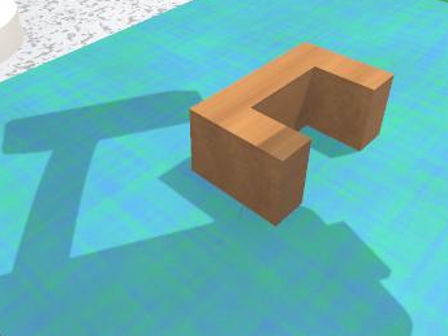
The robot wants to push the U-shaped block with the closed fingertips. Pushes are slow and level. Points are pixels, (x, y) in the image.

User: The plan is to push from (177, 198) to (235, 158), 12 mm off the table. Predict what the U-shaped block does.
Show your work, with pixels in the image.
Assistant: In the image, it goes mostly right.
The center of mass is at (283, 118). Projected to the push's height, it's at (282, 123).
The push's line passes through the center of mass.
Pushing right, through the center of mass, slides it with almost no turn.
Answer: It slides along with almost no turn.
